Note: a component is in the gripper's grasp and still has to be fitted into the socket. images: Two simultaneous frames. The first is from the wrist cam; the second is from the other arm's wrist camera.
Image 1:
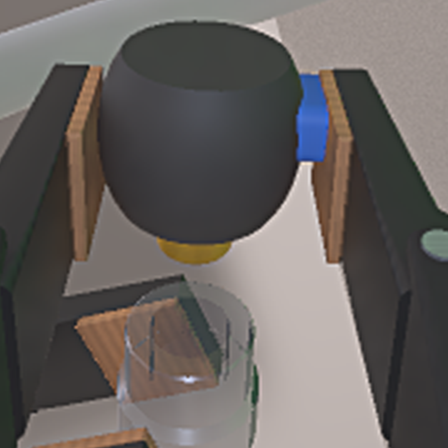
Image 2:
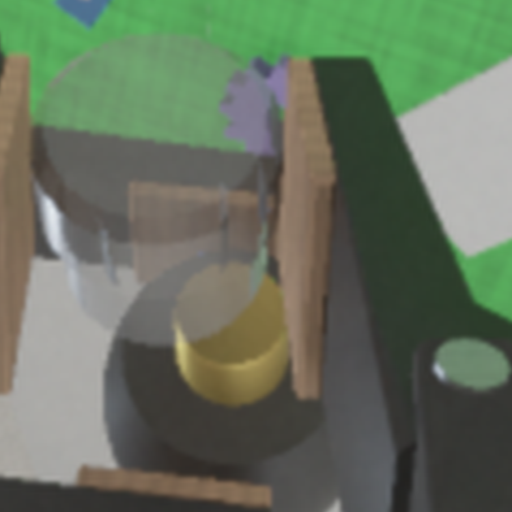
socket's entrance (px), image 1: (190,325)
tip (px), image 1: (194,240)
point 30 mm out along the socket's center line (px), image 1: (195,179)
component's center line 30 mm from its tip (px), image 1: (204,89)
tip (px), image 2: (231,312)
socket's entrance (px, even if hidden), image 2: (165,251)
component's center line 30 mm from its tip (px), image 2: (236,420)
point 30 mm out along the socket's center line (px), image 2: (175,377)
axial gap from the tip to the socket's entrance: 12.4 mm
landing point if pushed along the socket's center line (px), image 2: (230,256)
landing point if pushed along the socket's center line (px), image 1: (192,295)

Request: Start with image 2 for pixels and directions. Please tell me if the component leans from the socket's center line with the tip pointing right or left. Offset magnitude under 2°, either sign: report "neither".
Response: neither

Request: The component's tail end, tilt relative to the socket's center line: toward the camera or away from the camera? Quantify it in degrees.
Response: away, 1°

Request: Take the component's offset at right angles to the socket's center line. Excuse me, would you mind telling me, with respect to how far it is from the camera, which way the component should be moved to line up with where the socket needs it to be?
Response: Farther from the camera

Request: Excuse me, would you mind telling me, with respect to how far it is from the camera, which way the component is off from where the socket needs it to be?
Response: Too near the camera

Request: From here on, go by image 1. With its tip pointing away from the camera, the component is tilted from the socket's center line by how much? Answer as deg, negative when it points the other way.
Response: -1

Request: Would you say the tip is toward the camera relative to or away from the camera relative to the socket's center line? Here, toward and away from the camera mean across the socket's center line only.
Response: away

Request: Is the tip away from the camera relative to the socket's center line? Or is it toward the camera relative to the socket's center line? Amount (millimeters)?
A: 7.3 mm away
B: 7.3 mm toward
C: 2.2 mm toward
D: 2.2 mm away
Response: A
